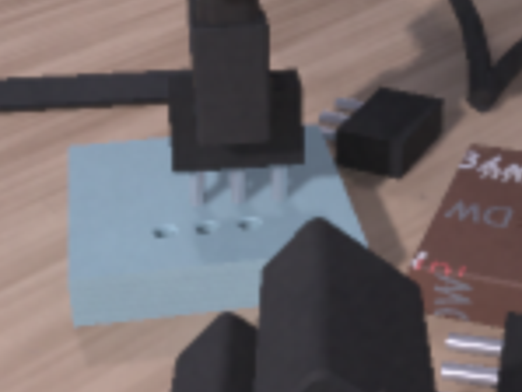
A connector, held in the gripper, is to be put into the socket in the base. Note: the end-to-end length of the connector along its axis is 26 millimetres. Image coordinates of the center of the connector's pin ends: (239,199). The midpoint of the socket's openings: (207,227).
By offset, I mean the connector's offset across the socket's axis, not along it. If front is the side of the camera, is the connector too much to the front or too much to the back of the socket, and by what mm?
Too much to the back, 9.3 mm.
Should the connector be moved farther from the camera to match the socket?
No
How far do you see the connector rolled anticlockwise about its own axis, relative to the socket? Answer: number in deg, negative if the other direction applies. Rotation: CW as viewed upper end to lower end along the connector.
-2.7
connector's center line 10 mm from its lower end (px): (237,155)
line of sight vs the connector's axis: 59.8 degrees
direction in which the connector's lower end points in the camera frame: [0.02, 0.89, 0.45]
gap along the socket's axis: 0.1 mm
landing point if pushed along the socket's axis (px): (239,200)
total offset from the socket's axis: 11.2 mm
